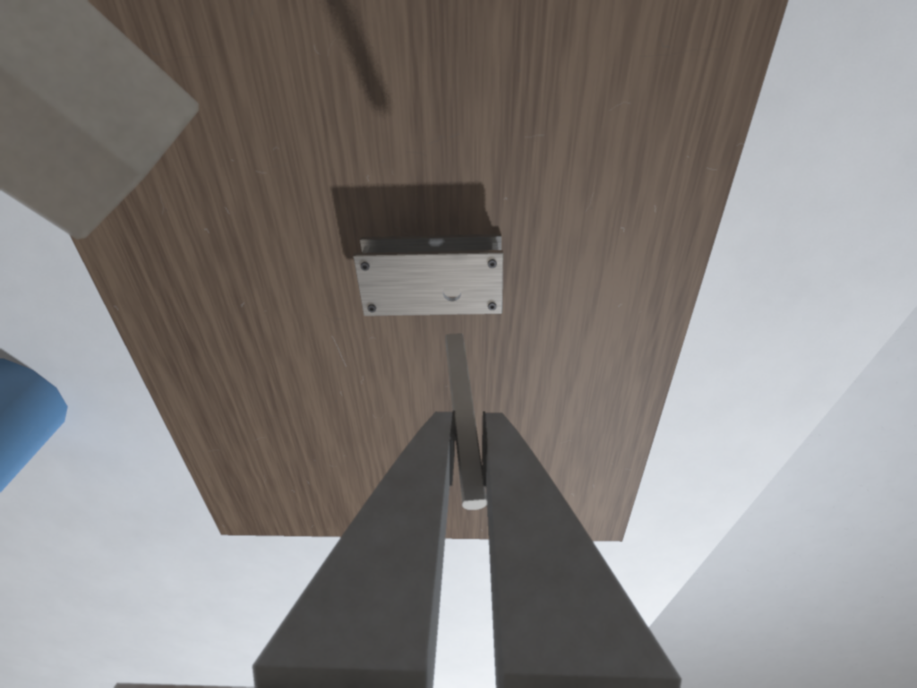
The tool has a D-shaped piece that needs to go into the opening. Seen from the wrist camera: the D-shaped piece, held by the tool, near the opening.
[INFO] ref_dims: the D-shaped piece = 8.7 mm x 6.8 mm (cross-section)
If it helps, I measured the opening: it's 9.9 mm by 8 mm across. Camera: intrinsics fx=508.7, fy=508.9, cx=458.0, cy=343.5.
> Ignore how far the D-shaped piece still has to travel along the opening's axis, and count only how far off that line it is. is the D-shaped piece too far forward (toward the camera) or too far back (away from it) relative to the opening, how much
too far forward, 4.0 mm
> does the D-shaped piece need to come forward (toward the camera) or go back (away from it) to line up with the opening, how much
back, 4.0 mm
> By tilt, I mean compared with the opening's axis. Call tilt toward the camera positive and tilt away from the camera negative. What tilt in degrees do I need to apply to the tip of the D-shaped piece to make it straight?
-8°
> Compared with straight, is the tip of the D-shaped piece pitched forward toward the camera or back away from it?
The tip is pitched forward toward the camera.
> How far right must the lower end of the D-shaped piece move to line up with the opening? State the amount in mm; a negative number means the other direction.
-2.5
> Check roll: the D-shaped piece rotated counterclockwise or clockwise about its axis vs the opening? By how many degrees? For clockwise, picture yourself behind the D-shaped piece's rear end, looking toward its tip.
clockwise, 2 degrees
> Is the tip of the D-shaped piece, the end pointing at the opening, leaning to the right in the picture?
No
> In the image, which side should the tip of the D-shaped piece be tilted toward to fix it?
Right
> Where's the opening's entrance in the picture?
(452, 293)
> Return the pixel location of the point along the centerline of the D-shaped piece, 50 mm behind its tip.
(465, 427)
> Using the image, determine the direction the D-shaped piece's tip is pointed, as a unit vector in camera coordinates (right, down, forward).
[-0.09, -0.71, 0.70]
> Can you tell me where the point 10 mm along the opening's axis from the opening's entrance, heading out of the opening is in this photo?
(451, 303)
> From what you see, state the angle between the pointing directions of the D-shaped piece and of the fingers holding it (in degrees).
32 degrees
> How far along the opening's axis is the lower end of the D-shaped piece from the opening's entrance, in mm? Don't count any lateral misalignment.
45.5 mm
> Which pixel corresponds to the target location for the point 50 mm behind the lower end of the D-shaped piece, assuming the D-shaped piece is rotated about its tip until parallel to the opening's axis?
(449, 414)
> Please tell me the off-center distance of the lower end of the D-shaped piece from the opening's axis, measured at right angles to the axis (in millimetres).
4.7 mm
